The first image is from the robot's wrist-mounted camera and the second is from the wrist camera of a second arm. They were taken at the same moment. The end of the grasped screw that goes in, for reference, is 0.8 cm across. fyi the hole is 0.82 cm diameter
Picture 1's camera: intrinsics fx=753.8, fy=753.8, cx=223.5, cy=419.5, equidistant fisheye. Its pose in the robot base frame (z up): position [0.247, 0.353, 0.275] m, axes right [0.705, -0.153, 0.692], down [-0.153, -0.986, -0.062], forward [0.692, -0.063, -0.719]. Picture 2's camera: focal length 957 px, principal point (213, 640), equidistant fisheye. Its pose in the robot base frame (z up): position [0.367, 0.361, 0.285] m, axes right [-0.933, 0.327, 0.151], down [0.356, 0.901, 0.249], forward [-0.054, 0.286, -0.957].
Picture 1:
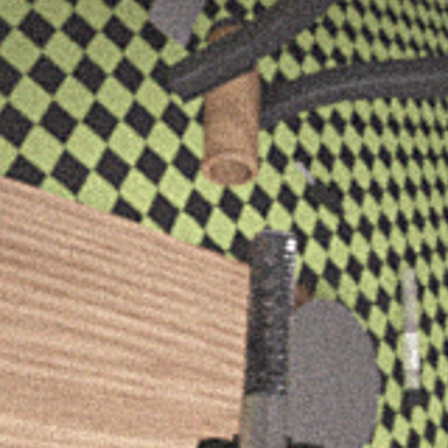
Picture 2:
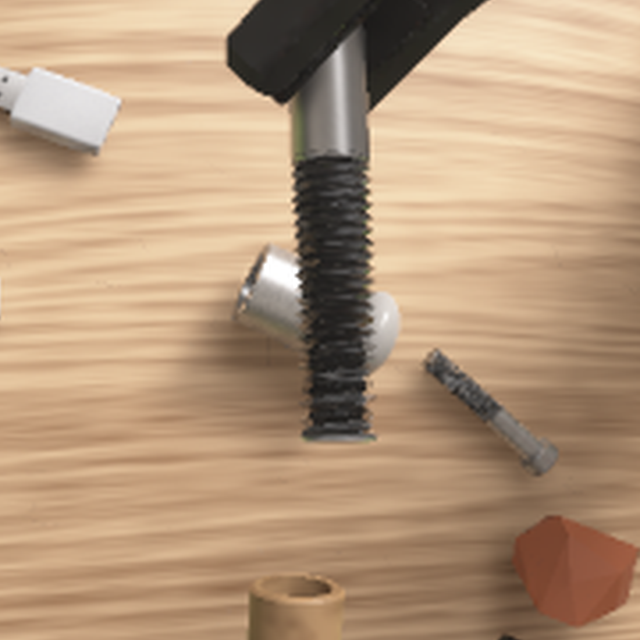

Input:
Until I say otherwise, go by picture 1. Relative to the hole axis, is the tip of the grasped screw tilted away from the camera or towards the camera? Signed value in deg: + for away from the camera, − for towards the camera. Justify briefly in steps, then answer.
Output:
If it were straight, the grasped screw would be seen about 61° from end-on
It's seen about 67° from end-on
Its rear end leans 67 - 61 = 6° away from the camera, so its tip points towards the camera
Answer: -6

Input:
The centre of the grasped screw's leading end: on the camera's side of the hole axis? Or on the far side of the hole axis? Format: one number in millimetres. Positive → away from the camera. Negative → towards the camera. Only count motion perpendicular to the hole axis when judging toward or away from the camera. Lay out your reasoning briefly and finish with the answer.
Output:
Picture 1: tip at (274, 237), hole at (230, 172)
Picture 2: tip at (338, 440), hole at (297, 586)
Let g be the gap along the axis, d the offset away from picture 1's camera, and s the offset to the right in picture 1
s ≈ 7.9 mm
In picture 1 it looks 10.8 mm out along the axis: 0.83 g + 0.55 d - 0.02 s = 10.8
In picture 2 it looks 3.3 mm across the axis (right is positive): -0.87 d - 0.5 s = 3.3
Solving: g = 18.7 mm, d = -8.3 mm
Answer: -8.3

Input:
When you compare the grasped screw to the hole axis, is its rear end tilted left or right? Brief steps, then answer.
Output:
Tip at (274, 237)
30 mm back along its center line: (264, 413)
If it were straight, that would be at (274, 409)
The difference has a component of 9.9 px left
At about 6.38 px/mm, that's 9.9 / 6.38 = 1.6 mm
Its rear end leans asin(1.6 / 30) = 3° that way, so its tip points right
Answer: left

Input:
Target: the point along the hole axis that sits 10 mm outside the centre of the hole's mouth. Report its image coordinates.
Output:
(229, 217)

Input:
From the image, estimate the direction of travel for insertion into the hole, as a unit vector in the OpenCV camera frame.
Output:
[0.02, -0.97, 0.25]

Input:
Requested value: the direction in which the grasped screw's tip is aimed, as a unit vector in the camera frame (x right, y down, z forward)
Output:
[0.07, -0.99, 0.15]

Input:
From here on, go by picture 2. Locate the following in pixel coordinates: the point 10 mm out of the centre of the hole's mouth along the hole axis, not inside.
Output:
(301, 500)

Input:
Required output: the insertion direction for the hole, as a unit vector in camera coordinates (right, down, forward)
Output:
[-0.03, 0.94, 0.35]

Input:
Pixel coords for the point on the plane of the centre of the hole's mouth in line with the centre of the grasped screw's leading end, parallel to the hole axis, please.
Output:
(327, 619)

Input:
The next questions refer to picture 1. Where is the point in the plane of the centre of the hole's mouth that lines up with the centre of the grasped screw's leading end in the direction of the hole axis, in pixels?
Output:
(273, 148)

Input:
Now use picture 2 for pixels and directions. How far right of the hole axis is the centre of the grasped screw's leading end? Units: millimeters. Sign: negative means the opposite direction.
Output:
3.4

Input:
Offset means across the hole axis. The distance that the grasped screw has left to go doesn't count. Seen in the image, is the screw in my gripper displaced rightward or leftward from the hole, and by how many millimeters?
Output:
Rightward, 3.4 mm
